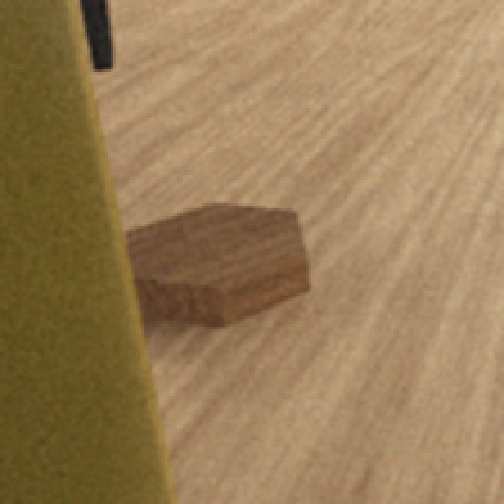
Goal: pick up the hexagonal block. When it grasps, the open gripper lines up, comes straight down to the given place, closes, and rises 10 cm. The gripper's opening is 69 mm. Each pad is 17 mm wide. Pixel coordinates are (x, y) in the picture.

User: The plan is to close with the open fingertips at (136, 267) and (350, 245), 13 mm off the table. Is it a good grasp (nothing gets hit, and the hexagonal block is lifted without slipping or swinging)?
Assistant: No.
